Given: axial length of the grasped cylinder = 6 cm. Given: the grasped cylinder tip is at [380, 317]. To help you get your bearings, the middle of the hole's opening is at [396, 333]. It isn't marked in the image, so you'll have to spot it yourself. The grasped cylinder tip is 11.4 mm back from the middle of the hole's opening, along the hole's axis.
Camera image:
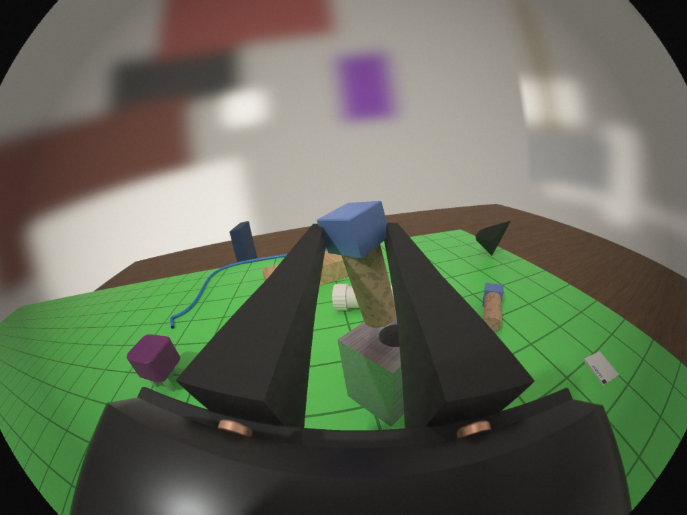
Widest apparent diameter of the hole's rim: 35 px
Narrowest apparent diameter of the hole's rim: 22 px
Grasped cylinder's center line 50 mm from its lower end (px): [354, 230]
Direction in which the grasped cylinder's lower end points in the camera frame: [0.29, 0.86, 0.41]
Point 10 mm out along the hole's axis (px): [396, 319]
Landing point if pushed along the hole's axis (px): [381, 333]

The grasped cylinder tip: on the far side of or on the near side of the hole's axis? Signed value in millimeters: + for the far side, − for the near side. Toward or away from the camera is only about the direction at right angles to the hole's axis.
0.4

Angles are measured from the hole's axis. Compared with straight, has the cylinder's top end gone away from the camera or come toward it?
Toward

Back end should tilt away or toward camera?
away

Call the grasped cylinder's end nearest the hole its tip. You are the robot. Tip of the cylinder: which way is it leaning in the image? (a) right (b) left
a
